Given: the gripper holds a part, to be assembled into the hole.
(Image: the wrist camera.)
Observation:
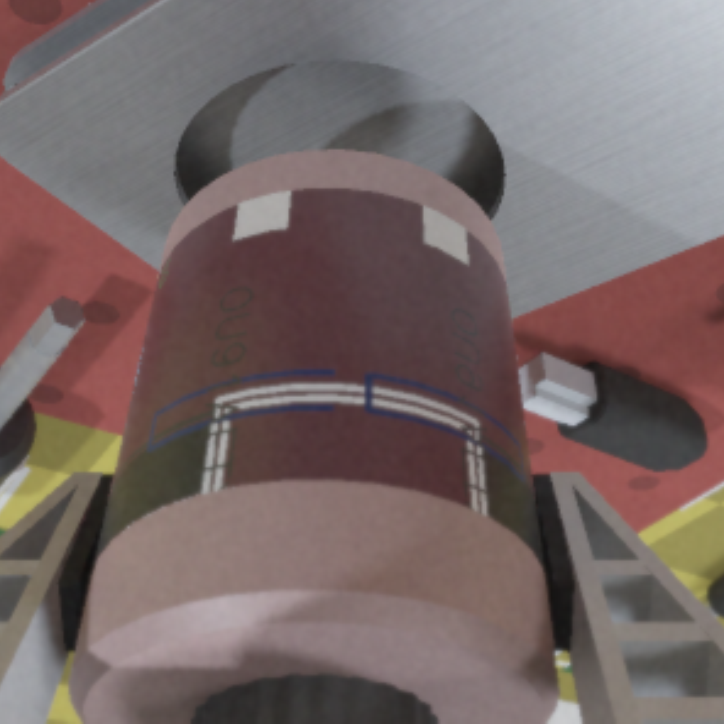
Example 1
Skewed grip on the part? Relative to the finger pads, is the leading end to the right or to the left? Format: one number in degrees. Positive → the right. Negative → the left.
-1

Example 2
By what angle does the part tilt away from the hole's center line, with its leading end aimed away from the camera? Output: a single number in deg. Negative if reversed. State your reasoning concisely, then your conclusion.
If it were straight, the part would be seen about 52° from end-on
It's seen about 49° from end-on
Its back end leans 52 - 49 = 3° nearer to the camera, so its leading end points further from the camera
=> 3

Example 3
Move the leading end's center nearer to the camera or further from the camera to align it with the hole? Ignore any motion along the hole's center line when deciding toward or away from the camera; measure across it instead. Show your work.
Leading end at (335, 264), hole at (340, 184)
Gap along the axis ≈ 14.2 mm
Pushed straight in, it lands at (338, 197)
Its miss has a component of 12.2 px further from the camera
Scale that way ≈ 3.99 px/mm
Offset = 12.2 / 3.99 = 3.1 mm
=> Nearer

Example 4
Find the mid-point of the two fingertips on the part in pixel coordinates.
(327, 504)

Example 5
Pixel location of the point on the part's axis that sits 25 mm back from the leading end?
(329, 403)

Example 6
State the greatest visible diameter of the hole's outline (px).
330

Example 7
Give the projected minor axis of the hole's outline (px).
224

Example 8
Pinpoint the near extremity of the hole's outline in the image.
(346, 60)

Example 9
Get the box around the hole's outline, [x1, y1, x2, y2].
[175, 60, 504, 285]

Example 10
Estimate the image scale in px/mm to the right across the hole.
6.0
